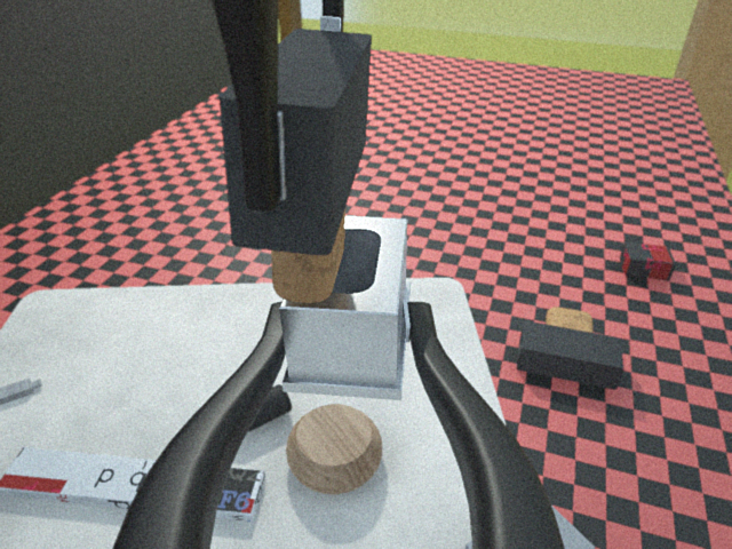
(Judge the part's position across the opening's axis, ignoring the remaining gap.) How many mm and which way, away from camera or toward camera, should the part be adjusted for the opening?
9 mm away from the camera.
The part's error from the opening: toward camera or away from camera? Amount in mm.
Toward camera, 9 mm.
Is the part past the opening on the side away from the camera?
No
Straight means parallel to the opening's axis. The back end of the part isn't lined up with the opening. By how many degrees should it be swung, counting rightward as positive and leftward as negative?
-4°
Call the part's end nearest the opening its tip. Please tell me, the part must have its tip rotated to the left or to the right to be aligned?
To the right.
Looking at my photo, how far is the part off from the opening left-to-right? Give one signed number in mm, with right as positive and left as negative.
-10 mm
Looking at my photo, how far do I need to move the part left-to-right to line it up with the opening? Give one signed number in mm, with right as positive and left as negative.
+10 mm
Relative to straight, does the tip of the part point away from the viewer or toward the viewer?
toward
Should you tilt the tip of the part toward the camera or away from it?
away
